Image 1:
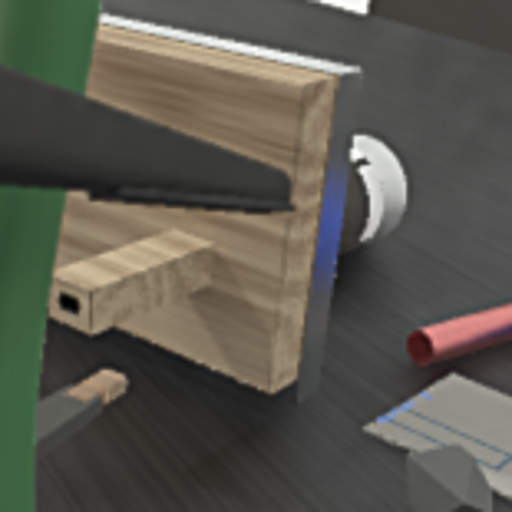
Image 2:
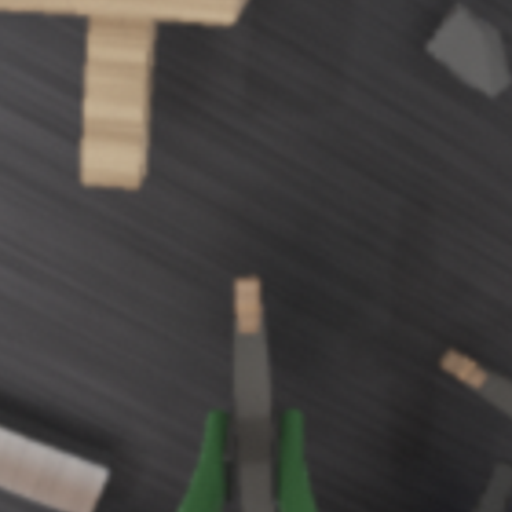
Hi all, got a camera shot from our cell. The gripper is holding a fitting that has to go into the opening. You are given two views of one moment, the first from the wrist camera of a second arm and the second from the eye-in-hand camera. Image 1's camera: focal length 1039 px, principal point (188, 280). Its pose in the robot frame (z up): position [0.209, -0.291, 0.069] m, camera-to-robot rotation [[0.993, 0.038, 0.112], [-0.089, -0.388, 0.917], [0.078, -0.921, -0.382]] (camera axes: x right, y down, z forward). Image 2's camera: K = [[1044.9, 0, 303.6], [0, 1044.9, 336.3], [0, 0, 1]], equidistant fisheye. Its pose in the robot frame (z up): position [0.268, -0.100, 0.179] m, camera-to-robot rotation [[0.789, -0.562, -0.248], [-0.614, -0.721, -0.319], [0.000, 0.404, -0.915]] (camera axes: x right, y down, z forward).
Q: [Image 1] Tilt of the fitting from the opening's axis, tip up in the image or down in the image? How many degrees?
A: Up, 4°
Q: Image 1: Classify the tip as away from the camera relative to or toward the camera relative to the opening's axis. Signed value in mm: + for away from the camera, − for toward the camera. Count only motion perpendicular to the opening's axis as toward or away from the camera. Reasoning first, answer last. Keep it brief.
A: Image 1: tip at (114, 380), opening at (69, 303)
Image 2: tip at (247, 279), opening at (113, 180)
Let g be the gap along the axis, d the offset away from image 1's camera, and s the offset downward in image 1
s ≈ 14.7 mm
In image 1 it looks -2.3 mm out along the axis: 0.75 g + 0.66 d - 0.03 s = -2.3
In image 2 it looks 17.7 mm out along the axis: 0.96 g - 0.19 d - 0.19 s = 17.7
Solving: g = 17.0 mm, d = -22.1 mm
Final answer: -22.1
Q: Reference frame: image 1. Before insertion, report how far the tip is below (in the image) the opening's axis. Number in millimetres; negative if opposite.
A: 14.7
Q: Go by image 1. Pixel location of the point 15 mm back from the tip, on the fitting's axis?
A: (54, 419)
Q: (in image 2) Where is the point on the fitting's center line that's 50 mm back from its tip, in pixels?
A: (258, 500)
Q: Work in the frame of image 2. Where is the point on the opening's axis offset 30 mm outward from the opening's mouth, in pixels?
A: (108, 326)
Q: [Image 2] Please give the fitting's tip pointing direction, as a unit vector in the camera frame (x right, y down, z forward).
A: [-0.02, -0.91, -0.41]
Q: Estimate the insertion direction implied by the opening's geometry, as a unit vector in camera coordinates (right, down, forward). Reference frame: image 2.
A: [0.10, -0.91, -0.40]
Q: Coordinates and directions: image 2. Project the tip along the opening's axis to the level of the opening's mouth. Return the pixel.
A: (255, 194)
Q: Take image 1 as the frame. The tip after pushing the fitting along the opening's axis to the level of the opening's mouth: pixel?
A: (183, 347)
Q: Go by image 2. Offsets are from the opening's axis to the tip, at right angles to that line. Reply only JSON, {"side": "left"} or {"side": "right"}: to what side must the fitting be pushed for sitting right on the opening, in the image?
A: {"side": "left"}
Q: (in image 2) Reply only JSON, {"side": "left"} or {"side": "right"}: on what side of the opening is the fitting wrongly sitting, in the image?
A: {"side": "right"}
